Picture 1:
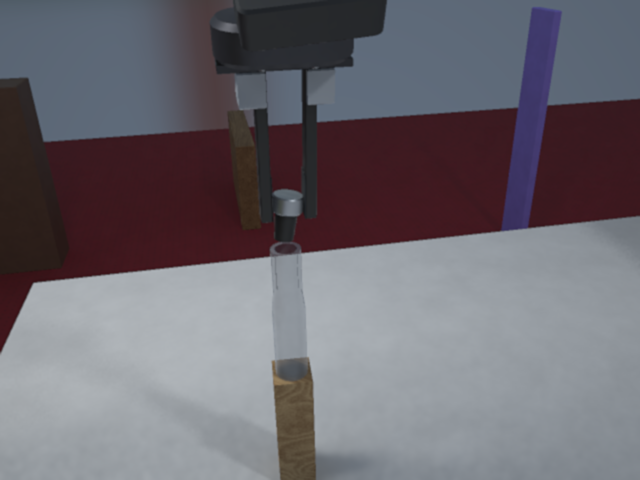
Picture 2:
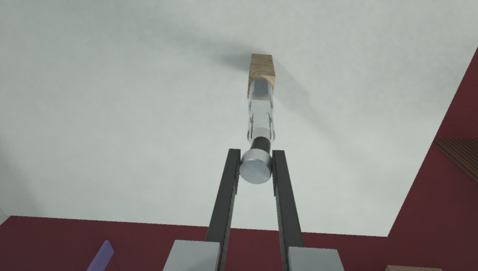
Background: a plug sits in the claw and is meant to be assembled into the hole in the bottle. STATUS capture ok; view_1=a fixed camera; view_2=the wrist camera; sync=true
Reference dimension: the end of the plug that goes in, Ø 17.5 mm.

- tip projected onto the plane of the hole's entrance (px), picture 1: (284, 246)
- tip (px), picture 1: (283, 238)
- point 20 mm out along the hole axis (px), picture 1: (284, 226)
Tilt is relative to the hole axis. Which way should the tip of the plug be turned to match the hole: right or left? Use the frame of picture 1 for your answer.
Right
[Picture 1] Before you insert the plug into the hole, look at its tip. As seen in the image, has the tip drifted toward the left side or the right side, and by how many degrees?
The left side, 8 degrees
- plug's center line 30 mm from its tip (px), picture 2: (256, 166)
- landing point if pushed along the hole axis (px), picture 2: (261, 139)
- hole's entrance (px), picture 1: (285, 248)
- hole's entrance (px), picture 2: (261, 136)
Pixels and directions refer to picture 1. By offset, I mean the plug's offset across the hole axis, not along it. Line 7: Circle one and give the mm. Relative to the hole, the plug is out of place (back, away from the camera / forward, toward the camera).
Back, away from the camera, 3.1 mm
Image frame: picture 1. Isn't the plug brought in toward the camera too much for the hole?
No
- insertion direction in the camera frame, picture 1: [0.02, 0.89, 0.45]
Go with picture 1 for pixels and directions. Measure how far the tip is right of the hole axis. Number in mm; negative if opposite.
-1.1
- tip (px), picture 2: (261, 144)
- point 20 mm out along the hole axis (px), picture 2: (261, 149)
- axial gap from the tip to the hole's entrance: 7.5 mm
